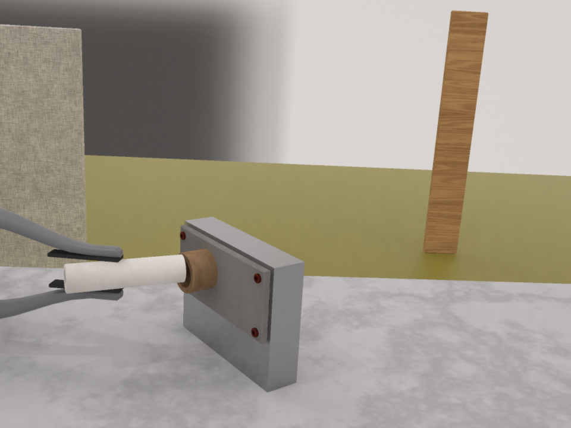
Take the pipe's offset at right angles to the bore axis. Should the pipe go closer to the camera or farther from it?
Farther

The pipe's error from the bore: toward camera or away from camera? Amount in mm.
Toward camera, 4.1 mm.

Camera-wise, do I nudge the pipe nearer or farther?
farther

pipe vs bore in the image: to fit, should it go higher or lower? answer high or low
low

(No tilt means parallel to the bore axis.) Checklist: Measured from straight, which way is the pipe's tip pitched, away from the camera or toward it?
The tip is pitched 13° toward the camera.

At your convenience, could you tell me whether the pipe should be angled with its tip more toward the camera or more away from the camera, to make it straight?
Away

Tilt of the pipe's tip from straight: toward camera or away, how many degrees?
Toward, 13°

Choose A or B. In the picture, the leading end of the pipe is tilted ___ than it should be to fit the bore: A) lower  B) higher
A

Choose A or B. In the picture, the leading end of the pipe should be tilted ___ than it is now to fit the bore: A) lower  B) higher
B

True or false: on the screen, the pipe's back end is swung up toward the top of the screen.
True
